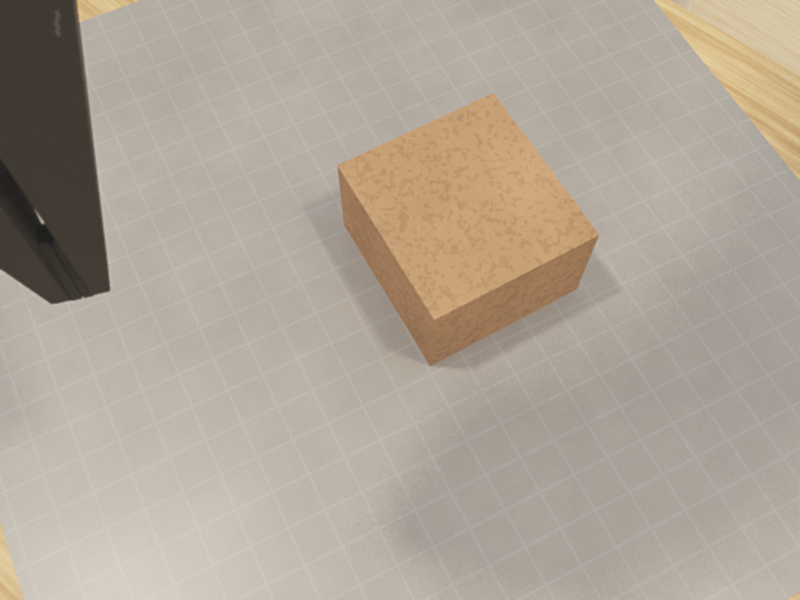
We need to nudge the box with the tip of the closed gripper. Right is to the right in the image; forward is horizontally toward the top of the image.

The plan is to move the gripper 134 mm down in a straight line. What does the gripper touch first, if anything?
Nothing
